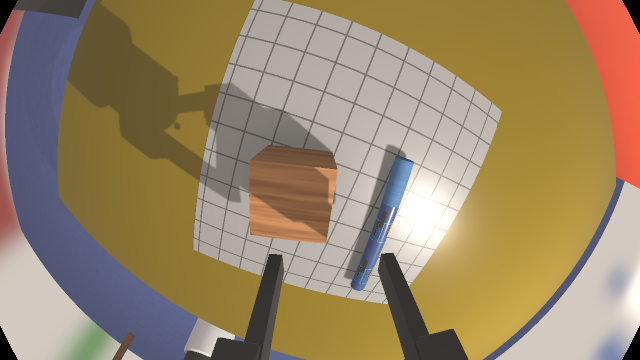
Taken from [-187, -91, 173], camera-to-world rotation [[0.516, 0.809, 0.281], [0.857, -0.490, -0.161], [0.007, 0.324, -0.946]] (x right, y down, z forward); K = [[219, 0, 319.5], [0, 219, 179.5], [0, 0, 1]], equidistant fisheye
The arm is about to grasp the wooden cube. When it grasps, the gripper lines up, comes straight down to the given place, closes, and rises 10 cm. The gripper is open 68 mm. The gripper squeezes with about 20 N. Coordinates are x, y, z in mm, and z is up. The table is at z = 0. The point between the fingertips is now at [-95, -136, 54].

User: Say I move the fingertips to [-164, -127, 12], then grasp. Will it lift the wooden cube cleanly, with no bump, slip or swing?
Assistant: Yes.

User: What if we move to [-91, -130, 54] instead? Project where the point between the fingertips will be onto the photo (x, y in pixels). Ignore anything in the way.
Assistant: [341, 263]

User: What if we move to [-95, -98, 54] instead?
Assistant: [381, 239]
